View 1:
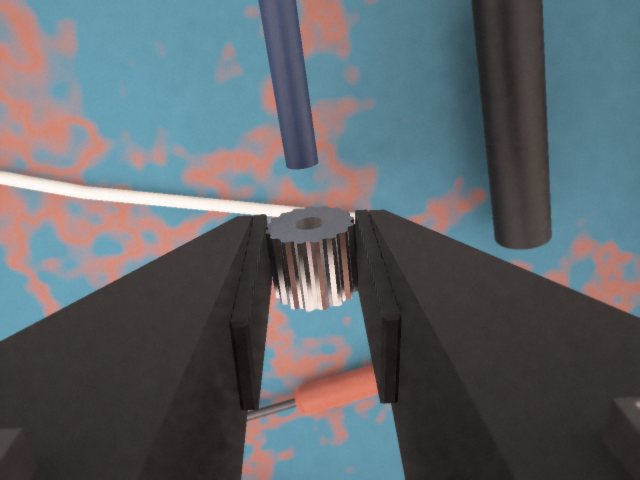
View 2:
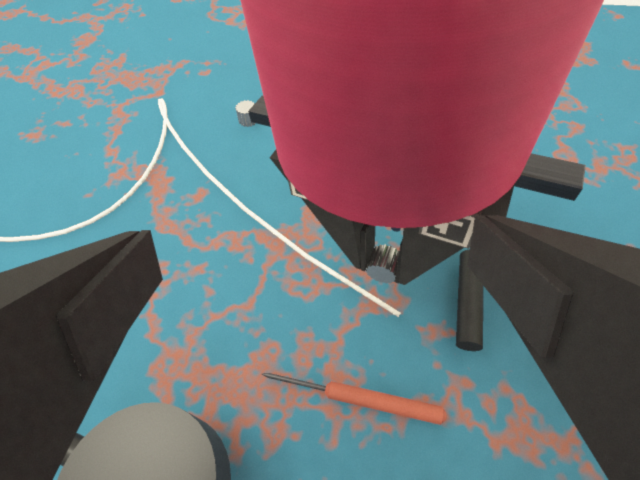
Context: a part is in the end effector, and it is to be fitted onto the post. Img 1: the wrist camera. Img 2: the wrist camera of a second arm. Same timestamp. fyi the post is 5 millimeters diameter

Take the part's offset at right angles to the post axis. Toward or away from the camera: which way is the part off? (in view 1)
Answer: Away from the camera

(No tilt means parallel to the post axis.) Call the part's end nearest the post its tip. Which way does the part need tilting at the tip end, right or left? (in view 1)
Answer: Left

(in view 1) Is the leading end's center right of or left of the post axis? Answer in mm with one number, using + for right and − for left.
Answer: 0
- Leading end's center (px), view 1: (309, 223)
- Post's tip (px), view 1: (302, 164)
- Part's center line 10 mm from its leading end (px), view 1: (315, 272)
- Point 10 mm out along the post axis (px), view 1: (311, 222)
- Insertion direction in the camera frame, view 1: [-0.13, -0.89, -0.43]
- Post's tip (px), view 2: (395, 228)
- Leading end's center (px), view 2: (387, 253)
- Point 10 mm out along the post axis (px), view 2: (391, 243)
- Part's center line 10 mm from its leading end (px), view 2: (382, 269)
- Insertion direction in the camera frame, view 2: [0.34, -0.79, 0.51]
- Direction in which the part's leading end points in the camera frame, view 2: [0.37, -0.78, 0.50]
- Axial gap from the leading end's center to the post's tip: 13 mm
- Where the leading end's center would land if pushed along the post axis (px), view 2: (393, 235)
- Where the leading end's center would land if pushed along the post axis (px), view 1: (298, 153)
